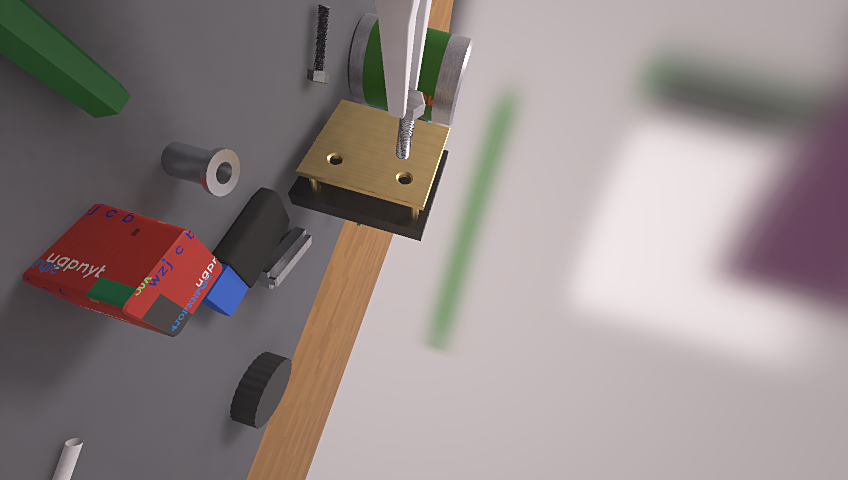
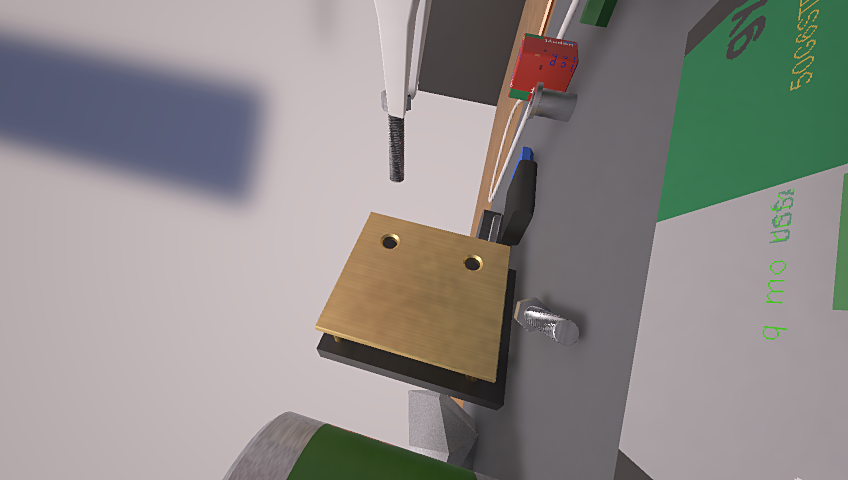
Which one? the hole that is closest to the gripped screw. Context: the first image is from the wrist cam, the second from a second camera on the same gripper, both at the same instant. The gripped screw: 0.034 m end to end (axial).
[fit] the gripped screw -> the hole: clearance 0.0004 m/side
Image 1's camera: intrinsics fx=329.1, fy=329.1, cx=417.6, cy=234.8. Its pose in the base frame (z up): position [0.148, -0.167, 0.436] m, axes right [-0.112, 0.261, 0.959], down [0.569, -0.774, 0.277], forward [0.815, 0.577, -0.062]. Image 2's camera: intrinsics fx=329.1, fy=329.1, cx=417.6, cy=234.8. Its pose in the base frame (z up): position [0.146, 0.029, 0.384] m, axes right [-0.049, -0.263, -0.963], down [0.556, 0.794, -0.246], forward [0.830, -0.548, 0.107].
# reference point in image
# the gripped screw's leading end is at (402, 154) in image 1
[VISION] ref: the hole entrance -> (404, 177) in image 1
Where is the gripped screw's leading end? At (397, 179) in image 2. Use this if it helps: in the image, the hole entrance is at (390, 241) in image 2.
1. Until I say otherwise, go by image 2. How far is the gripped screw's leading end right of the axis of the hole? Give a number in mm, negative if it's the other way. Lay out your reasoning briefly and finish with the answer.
Tip at (397, 179), hole at (390, 241)
Gap along the axis ≈ 27.8 mm
Pushed straight in, it lands at (395, 223)
Its miss has a component of 5.6 px right
Scale that way ≈ 2.18 px/mm
Offset = 5.6 / 2.18 = 2.6 mm
=> 2.6
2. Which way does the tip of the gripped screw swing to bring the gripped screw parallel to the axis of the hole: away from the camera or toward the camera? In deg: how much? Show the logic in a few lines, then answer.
Tip at (397, 179)
20 mm back along its center line: (396, 131)
If it were straight, that would be at (398, 137)
The difference has a component of 6.8 px away from the camera
At about 1.66 px/mm, that's 6.8 / 1.66 = 4.1 mm
Its back end leans asin(4.1 / 20) = 12° that way, so its tip points toward the camera
=> away, 12°
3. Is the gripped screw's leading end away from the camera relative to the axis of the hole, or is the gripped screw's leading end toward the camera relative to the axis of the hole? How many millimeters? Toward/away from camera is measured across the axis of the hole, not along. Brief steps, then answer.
Image 2: tip at (397, 179), hole at (390, 241)
Image 1: tip at (402, 154), hole at (404, 177)
Let g be the gap along the axis, d the offset away from image 2's camera, and s the offset to the right in image 2
s ≈ 2.6 mm
In image 2 it looks 25.1 mm out along the axis: 0.6 g + 0.8 d - 0.01 s = 25.1
In image 1 it looks 10.0 mm out along the axis: 0.65 g - 0.76 d - 0.05 s = 10.0
Solving: g = 27.9 mm, d = 10.5 mm
=> away, 10.5 mm
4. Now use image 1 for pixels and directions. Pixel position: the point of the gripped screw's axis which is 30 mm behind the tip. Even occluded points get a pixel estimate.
(409, 105)
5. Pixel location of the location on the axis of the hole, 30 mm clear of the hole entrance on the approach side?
(408, 133)
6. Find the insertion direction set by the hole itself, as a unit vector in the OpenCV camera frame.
[-0.09, 0.51, 0.86]
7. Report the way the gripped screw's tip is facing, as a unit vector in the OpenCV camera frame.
[-0.13, 0.32, 0.94]
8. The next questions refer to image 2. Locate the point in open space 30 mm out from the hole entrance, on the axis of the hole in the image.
(390, 193)
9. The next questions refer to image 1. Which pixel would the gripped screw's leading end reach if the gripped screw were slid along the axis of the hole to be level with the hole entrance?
(399, 193)
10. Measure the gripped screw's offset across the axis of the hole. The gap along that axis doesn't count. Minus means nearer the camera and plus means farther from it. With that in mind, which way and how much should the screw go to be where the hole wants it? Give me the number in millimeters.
+10.7 mm
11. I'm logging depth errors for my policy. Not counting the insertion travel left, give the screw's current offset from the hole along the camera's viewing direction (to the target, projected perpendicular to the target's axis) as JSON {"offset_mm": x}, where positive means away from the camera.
{"offset_mm": -10.7}
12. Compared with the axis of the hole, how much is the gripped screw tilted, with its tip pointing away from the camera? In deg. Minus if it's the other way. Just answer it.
12
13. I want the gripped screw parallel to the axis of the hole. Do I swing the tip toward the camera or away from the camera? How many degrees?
toward, 12°
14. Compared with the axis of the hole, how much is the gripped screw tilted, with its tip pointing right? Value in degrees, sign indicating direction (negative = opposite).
-2
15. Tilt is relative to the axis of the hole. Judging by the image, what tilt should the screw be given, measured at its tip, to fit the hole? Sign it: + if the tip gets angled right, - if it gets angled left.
2°
